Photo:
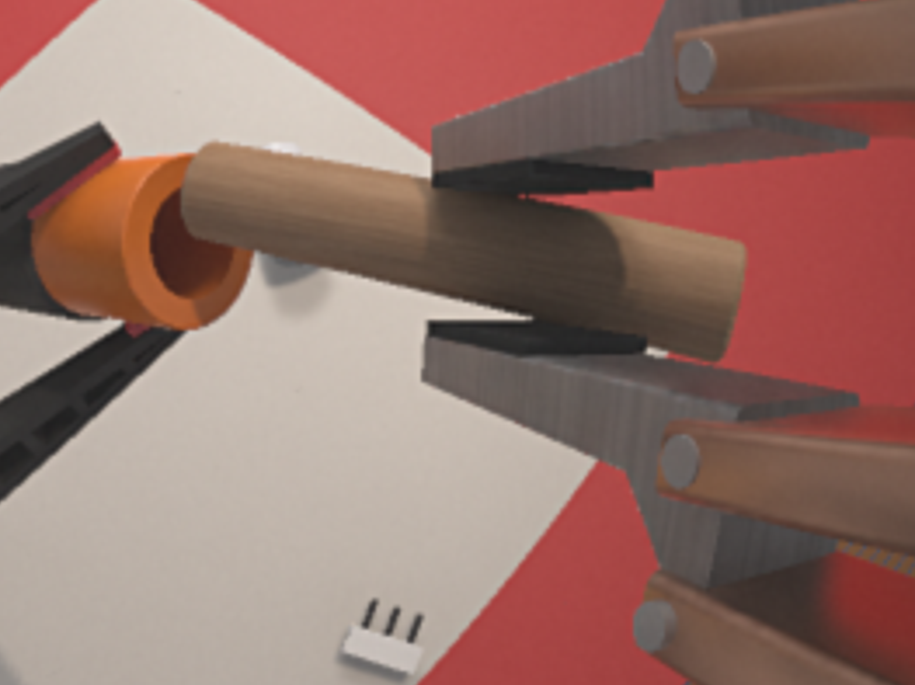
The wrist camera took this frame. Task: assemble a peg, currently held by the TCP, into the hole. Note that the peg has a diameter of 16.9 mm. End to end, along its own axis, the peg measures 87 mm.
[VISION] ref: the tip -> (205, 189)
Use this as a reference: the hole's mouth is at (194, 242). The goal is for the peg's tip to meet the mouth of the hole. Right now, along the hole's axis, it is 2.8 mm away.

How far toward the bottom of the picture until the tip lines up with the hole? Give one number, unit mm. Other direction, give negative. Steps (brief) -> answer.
Tip at (205, 189), hole at (194, 242)
Gap along the axis ≈ 2.8 mm
Pushed straight in, it lands at (194, 189)
Its miss has a component of 52.4 px toward the top of the picture
Scale that way ≈ 5.76 px/mm
Offset = 52.4 / 5.76 = 9.1 mm
So: 9.1
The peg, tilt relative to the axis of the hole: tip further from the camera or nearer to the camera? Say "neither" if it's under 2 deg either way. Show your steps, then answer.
If it were straight, the peg would be seen about 43° from end-on
It's seen about 60° from end-on
Its rear end leans 60 - 43 = 17° further from the camera, so its tip points nearer to the camera
So: nearer
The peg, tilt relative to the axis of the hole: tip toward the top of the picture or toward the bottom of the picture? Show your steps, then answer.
Tip at (205, 189)
50 mm back along its center line: (491, 249)
If it were straight, that would be at (460, 181)
The difference has a component of 67.0 px toward the bottom of the picture
At about 7.26 px/mm, that's 67.0 / 7.26 = 9.2 mm
Its rear end leans asin(9.2 / 50) = 11° that way, so its tip points toward the top of the picture
So: up
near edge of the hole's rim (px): (149, 243)
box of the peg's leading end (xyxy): [180, 145, 228, 233]
